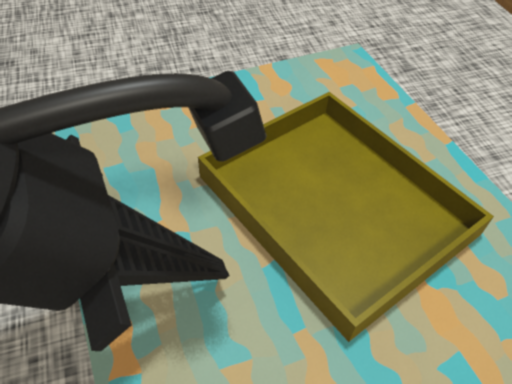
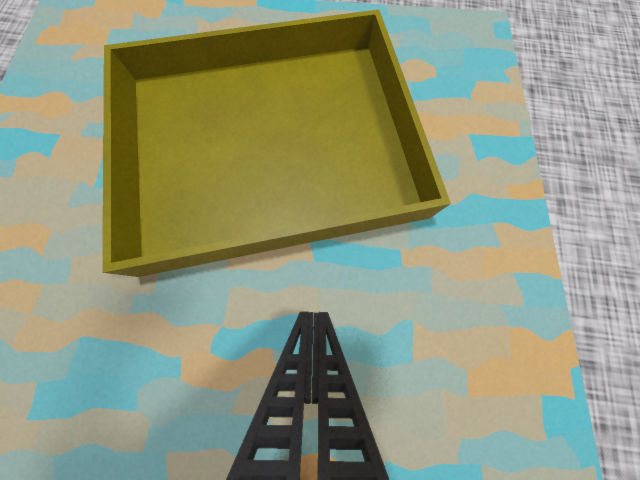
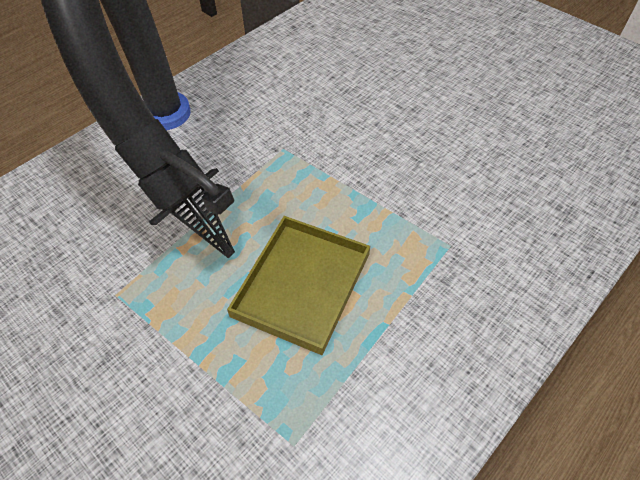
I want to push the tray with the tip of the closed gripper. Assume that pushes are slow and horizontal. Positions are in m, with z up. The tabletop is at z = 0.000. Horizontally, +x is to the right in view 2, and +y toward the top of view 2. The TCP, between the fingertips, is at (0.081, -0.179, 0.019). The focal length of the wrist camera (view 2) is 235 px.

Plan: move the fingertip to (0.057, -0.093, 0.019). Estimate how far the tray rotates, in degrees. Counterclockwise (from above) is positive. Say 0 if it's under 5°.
0

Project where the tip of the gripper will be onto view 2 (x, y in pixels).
(272, 156)

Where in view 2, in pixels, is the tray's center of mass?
(269, 138)

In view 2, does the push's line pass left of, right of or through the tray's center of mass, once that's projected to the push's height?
Through it
